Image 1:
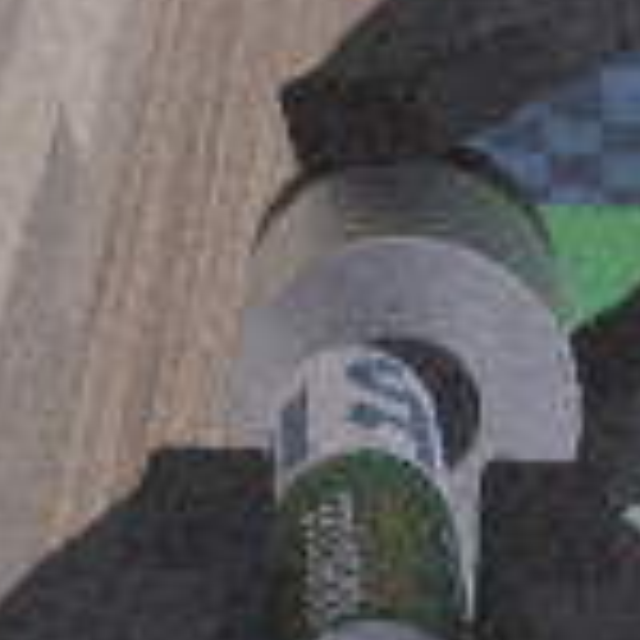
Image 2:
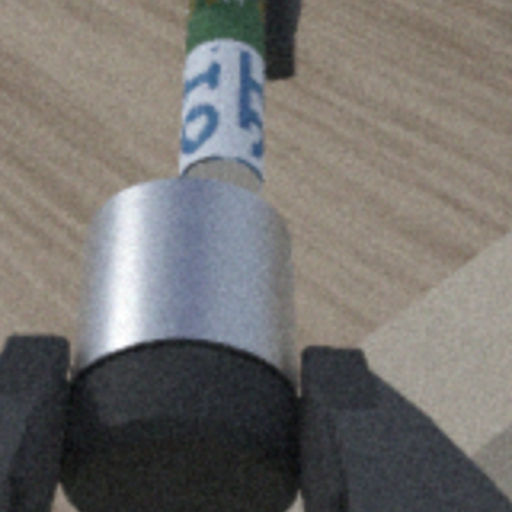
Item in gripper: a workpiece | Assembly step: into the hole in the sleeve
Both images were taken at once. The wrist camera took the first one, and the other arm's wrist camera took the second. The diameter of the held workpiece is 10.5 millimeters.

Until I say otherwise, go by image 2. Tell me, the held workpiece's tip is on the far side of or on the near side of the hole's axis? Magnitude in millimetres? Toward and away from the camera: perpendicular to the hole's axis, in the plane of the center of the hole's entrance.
2.3 mm to the far side
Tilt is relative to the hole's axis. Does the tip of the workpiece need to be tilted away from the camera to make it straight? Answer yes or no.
no
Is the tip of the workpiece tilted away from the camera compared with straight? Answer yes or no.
yes
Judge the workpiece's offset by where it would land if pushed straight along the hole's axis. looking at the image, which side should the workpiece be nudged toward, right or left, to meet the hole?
left
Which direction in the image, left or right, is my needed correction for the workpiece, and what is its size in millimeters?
Left, 3.7 mm
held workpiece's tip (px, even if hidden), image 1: (351, 426)
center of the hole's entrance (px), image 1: (400, 412)
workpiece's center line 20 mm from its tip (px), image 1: (361, 537)
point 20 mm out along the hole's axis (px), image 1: (397, 521)
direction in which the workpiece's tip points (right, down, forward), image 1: [-0.06, -0.17, 0.98]
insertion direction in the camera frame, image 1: [0.00, -0.19, 0.98]
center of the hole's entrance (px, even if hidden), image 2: (188, 246)
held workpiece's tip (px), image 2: (221, 185)
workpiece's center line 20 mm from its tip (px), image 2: (224, 69)
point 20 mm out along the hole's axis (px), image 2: (192, 125)
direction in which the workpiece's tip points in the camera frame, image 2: [-0.02, 0.75, -0.67]
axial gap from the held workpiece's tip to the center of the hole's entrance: 11.9 mm
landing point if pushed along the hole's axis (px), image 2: (220, 260)
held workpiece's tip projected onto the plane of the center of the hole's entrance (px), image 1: (355, 367)
